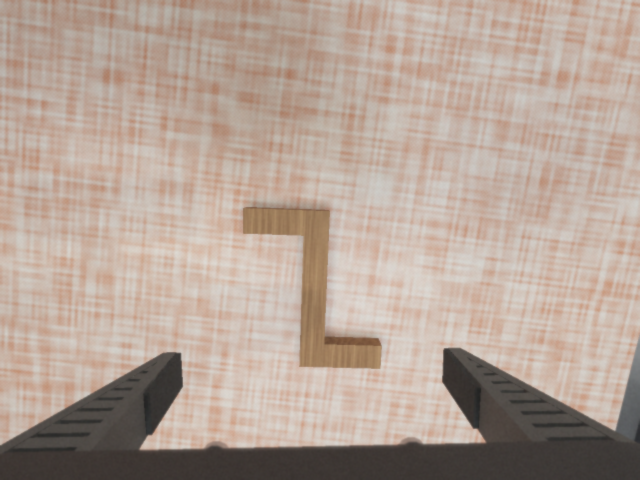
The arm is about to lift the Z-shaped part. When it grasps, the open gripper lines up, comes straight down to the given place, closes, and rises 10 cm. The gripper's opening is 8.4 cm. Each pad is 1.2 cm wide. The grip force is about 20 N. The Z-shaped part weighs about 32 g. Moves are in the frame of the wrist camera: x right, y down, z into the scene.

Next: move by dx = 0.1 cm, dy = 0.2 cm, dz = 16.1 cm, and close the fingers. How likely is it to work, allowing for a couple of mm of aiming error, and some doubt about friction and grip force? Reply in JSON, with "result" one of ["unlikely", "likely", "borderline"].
{"result": "likely"}

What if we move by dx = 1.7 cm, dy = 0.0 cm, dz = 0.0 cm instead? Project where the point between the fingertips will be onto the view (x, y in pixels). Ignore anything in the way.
(365, 367)

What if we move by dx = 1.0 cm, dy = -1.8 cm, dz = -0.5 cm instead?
(346, 313)

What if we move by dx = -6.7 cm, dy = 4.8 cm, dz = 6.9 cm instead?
(182, 417)

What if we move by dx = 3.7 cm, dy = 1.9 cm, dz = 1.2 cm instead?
(417, 411)
